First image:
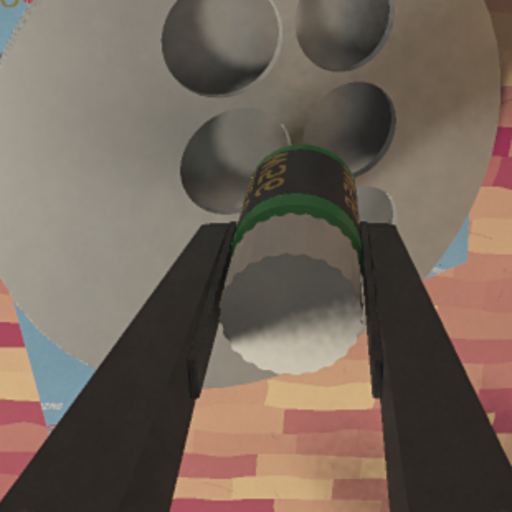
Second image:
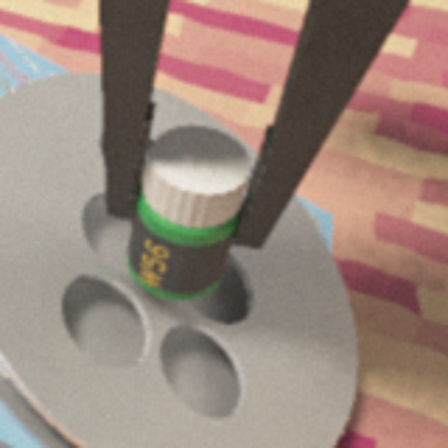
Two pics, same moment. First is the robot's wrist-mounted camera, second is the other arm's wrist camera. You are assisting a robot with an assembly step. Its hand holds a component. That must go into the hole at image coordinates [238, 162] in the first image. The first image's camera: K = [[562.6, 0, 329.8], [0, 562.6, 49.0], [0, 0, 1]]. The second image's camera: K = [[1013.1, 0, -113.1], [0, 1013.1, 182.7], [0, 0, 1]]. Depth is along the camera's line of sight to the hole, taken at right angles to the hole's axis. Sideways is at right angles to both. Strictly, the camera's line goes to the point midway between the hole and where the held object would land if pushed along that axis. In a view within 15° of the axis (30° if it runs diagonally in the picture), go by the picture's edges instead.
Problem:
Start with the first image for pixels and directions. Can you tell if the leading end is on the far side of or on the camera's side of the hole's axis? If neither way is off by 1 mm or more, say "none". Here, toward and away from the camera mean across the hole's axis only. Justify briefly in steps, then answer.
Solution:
The first image: leading end at [303, 189], hole at [238, 162]
The second image: leading end at [173, 267], hole at [123, 233]
Let g be the gap along the axis, d the offset away from the first image's camera, and s the offset to the right in the first image
s ≈ 7.9 mm
In the first image it looks 14.6 mm out along the axis: 0.52 g + 0.85 d - 0.05 s = 14.6
In the second image it looks 3.7 mm out along the axis: 0.72 g - 0.39 d + 0.58 s = 3.7
Solving: g = 6.3 mm, d = 13.8 mm
Answer: Far side
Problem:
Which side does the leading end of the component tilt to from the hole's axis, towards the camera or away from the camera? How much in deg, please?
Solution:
Away, 15°
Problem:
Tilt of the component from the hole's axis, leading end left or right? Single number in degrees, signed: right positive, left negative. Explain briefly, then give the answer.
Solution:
Leading end at [303, 189]
30 mm back along its center line: [295, 268]
If it were straight, that would be at [364, 261]
The difference has a component of 58.4 px left
At about 5.31 px/mm, that's 58.4 / 5.31 = 11.0 mm
Its rear end leans asin(11.0 / 30) = 22° that way, so its leading end points right
Answer: 22
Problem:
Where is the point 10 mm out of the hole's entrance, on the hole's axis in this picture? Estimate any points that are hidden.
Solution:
[251, 181]
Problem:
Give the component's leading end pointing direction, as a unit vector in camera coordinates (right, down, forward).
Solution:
[0.00, -0.26, 0.97]
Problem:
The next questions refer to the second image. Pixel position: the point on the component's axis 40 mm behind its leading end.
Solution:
[198, 165]
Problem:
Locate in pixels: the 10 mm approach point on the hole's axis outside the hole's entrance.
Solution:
[143, 216]
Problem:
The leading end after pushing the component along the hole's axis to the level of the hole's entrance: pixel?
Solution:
[160, 277]
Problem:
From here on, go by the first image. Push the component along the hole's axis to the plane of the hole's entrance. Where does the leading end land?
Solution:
[293, 178]
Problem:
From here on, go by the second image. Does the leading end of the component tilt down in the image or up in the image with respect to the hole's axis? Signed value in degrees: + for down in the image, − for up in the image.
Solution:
24
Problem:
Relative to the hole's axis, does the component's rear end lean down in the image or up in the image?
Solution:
Up
